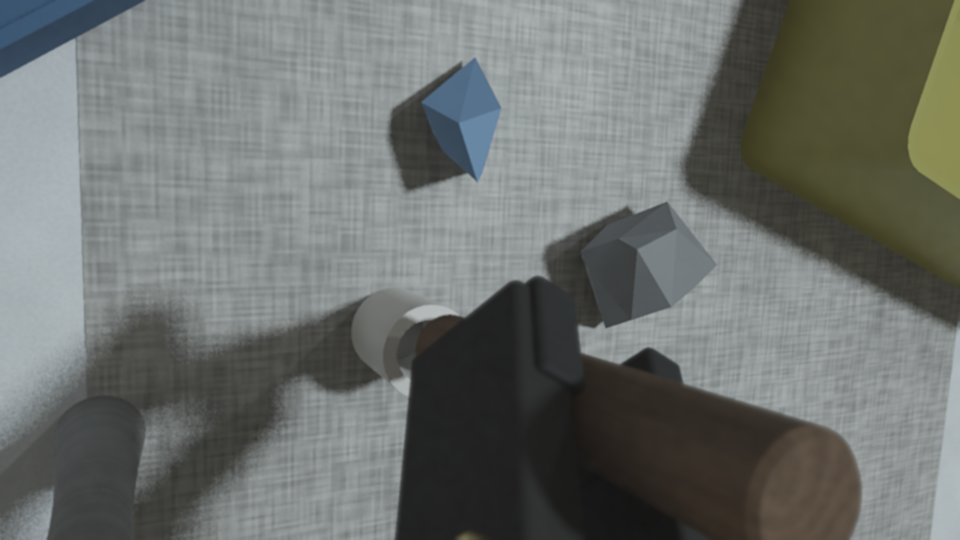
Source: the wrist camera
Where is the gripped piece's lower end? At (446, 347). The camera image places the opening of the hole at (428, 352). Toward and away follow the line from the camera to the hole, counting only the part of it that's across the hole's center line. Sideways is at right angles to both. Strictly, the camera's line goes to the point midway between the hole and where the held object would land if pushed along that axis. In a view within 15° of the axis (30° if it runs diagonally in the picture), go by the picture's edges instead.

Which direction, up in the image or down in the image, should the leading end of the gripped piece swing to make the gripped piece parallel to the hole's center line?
up

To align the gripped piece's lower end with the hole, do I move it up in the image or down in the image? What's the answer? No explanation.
down

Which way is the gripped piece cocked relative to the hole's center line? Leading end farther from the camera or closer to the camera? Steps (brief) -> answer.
Leading end at (446, 347)
50 mm back along its center line: (574, 402)
If it were straight, that would be at (586, 428)
The difference has a component of 22.6 px closer to the camera
At about 5.7 px/mm, that's 22.6 / 5.7 = 4.0 mm
Its back end leans asin(4.0 / 50) = 5° that way, so its leading end points farther from the camera
Answer: farther

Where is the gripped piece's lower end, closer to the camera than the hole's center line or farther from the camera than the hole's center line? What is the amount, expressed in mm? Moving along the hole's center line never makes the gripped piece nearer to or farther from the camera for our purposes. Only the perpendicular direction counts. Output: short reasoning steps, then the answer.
Leading end at (446, 347), hole at (428, 352)
Gap along the axis ≈ 11.8 mm
Pushed straight in, it lands at (425, 335)
Its miss has a component of 11.7 px closer to the camera
Scale that way ≈ 4.13 px/mm
Offset = 11.7 / 4.13 = 2.8 mm
Answer: 2.8 mm closer

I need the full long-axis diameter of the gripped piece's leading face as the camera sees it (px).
60

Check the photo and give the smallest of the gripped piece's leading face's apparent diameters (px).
55

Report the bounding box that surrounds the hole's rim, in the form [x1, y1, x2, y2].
[398, 320, 458, 383]

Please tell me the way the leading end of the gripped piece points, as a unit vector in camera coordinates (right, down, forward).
[-0.40, -0.05, 0.92]
